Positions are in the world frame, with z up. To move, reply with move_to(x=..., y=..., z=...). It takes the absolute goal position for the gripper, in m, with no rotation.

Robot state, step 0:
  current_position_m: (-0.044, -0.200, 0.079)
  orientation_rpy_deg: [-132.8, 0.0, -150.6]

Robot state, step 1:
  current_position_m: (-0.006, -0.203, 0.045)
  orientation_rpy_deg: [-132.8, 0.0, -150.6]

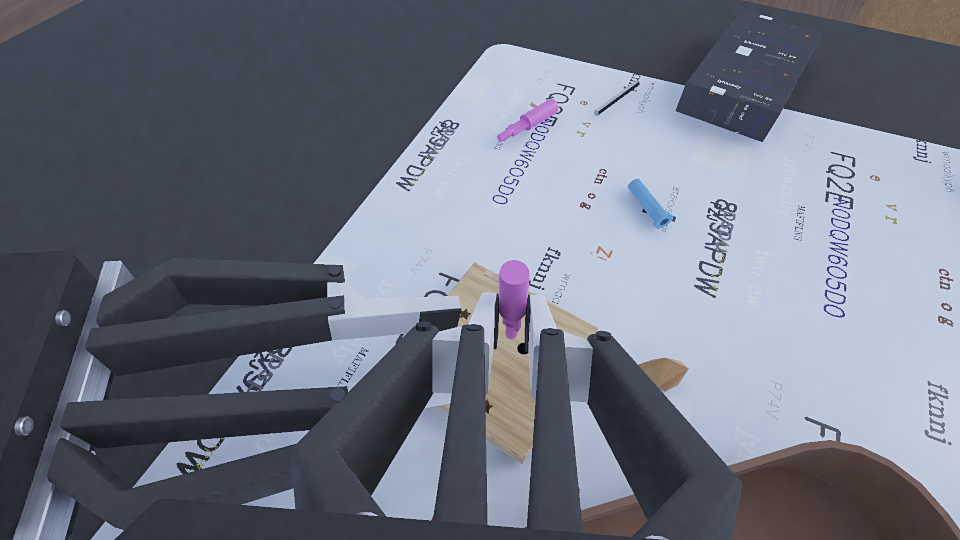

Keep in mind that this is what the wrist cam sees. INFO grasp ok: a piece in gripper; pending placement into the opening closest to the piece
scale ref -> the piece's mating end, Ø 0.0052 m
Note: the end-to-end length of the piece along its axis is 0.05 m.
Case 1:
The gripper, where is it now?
(-0.006, -0.203, 0.045)

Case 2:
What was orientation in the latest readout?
[-132.8, 0.0, -150.6]

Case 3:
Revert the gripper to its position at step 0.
move_to(x=-0.044, y=-0.200, z=0.079)
